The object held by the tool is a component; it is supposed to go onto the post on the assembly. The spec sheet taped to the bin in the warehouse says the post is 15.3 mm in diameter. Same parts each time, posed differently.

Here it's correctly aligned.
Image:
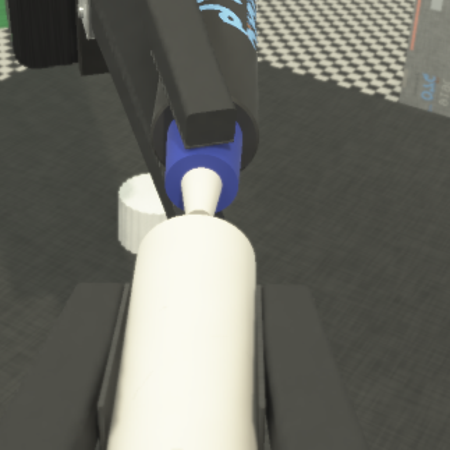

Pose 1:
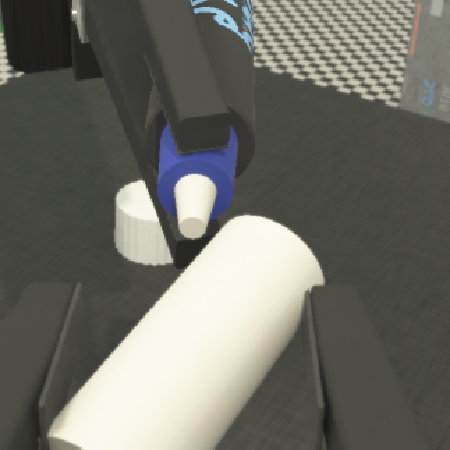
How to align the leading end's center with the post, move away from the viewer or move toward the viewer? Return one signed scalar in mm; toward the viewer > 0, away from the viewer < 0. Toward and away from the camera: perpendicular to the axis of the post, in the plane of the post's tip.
0.4
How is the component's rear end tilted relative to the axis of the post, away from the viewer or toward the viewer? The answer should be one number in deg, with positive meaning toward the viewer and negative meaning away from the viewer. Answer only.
-9
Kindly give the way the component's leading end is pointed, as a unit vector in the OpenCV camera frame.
[0.51, -0.53, 0.68]
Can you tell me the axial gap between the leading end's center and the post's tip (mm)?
8.6
